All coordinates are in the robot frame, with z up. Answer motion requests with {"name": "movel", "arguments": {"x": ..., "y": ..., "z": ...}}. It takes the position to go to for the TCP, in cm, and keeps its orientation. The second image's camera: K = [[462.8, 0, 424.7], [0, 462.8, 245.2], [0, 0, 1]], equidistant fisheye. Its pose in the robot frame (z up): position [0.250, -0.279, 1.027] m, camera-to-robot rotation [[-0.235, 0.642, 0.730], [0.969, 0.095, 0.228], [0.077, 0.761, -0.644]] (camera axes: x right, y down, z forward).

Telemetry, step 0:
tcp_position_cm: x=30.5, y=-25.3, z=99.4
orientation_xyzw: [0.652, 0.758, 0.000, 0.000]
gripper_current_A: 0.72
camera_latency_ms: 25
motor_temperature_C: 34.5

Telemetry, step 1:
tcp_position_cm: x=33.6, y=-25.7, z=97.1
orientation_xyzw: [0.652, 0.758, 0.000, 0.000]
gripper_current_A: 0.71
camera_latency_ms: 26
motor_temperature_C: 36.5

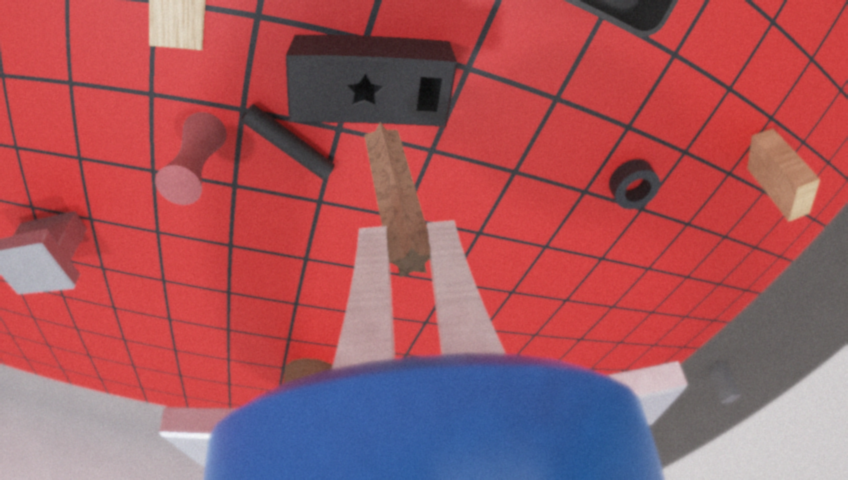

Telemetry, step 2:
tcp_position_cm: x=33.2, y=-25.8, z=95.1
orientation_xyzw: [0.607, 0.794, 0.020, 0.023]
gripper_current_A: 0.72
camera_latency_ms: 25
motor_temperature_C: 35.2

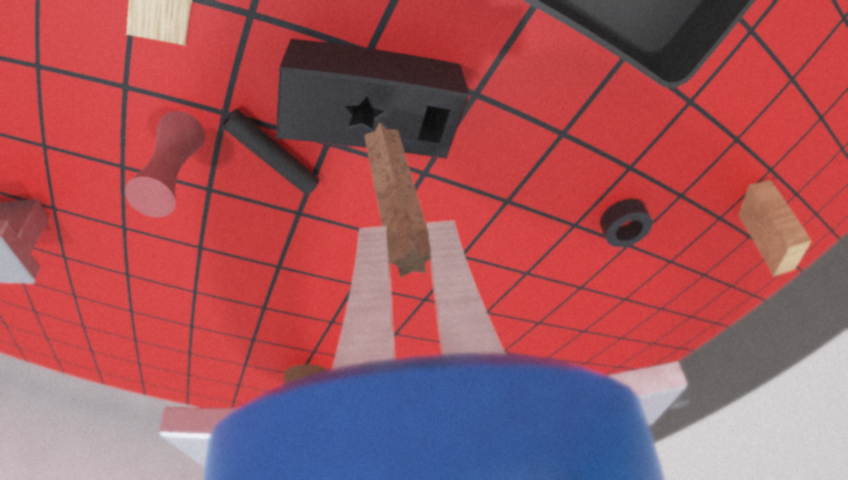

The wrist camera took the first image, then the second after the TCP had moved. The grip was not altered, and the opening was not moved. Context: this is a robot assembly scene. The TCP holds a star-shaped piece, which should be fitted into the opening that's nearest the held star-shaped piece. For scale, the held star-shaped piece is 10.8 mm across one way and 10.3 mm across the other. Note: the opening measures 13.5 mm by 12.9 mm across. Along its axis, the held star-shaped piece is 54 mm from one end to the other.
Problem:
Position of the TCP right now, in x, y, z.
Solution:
x=33.2, y=-25.8, z=95.1
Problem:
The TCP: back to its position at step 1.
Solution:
{"name": "movel", "arguments": {"x": 33.6, "y": -25.7, "z": 97.1}}
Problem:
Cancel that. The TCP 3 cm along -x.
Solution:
{"name": "movel", "arguments": {"x": 30.2, "y": -25.8, "z": 95.1}}
